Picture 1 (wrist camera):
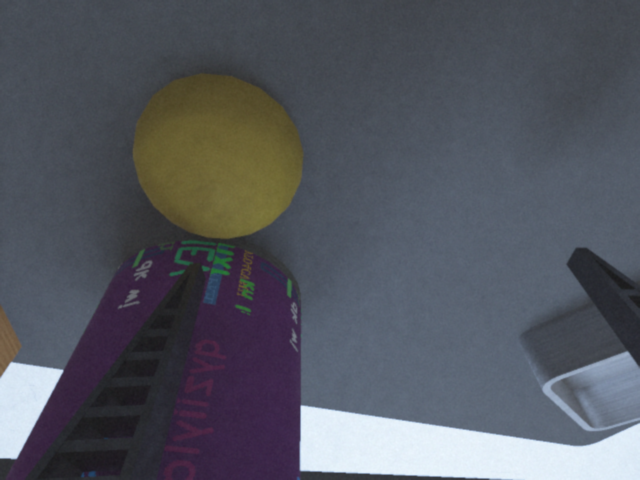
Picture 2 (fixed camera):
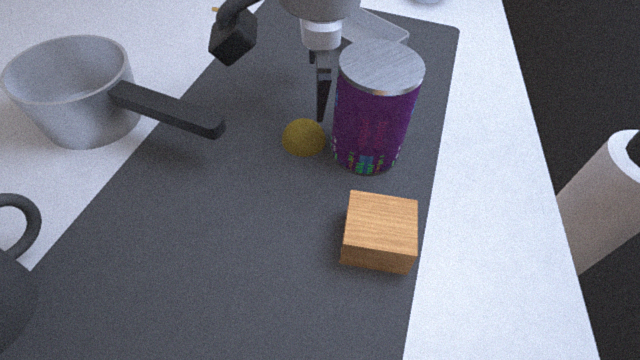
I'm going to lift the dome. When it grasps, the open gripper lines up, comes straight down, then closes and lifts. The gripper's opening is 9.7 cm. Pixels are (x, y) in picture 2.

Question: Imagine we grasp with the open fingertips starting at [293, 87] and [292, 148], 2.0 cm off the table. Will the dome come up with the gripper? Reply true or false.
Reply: false
